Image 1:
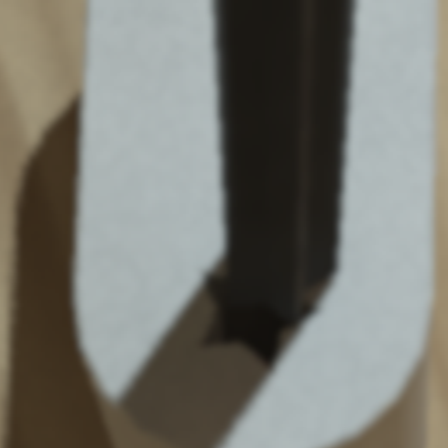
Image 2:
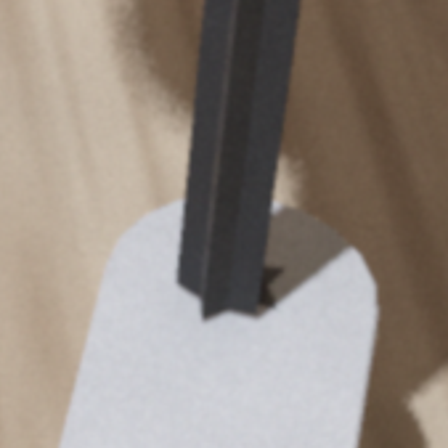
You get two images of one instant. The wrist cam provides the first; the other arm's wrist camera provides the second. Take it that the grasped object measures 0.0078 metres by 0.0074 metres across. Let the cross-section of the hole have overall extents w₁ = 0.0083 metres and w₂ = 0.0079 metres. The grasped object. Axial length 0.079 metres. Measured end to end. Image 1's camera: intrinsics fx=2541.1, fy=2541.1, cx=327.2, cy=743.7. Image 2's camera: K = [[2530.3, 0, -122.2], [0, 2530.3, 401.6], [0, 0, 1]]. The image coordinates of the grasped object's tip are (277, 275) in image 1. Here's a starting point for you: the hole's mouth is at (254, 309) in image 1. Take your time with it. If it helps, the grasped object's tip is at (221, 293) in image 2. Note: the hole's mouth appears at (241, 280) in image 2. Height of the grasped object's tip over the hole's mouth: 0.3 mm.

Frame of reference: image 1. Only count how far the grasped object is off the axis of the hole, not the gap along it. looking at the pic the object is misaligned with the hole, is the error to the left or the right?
to the right

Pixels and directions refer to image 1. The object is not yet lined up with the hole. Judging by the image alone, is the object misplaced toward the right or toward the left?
Toward the right

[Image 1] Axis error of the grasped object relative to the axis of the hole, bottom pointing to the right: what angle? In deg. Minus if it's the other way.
-3

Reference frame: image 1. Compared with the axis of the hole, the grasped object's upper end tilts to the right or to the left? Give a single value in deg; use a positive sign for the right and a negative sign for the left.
3

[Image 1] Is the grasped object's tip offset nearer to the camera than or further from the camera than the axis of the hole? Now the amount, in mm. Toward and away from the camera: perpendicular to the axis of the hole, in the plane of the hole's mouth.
Further, 2.0 mm
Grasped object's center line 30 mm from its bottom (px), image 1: (277, 70)
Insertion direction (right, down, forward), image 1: [0.02, 0.19, 0.98]
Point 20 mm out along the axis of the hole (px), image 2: (274, 114)
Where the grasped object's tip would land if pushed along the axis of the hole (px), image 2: (221, 295)
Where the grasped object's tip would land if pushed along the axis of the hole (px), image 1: (277, 277)
